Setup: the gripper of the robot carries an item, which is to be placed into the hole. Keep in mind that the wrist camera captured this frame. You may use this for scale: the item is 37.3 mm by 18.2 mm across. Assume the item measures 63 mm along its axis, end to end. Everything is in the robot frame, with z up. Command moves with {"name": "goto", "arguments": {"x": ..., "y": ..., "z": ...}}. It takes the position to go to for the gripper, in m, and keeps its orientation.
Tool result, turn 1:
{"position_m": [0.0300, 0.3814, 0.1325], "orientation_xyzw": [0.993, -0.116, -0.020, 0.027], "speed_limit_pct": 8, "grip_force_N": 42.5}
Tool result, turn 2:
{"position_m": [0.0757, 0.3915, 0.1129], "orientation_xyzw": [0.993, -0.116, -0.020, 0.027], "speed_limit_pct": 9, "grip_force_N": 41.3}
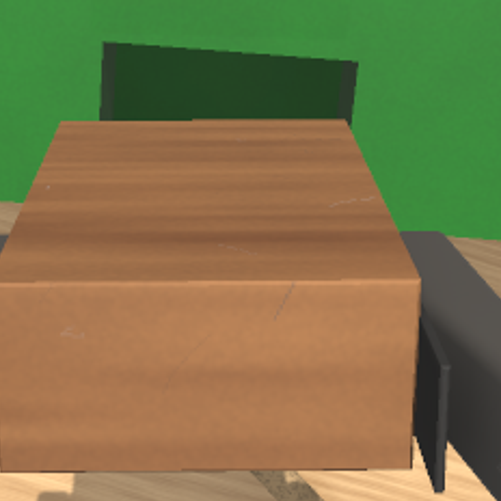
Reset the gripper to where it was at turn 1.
{"name": "goto", "arguments": {"x": 0.0300, "y": 0.3814, "z": 0.1325}}

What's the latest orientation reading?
[0.993, -0.116, -0.020, 0.027]
